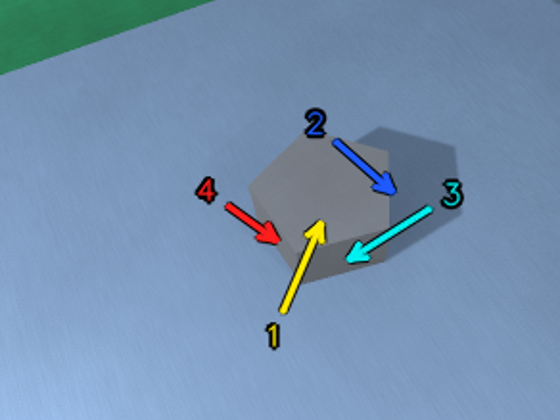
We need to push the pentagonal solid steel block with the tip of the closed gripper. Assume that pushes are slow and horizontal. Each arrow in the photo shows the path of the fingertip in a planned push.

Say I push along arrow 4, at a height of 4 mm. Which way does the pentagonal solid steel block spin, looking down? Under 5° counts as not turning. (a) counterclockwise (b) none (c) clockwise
a
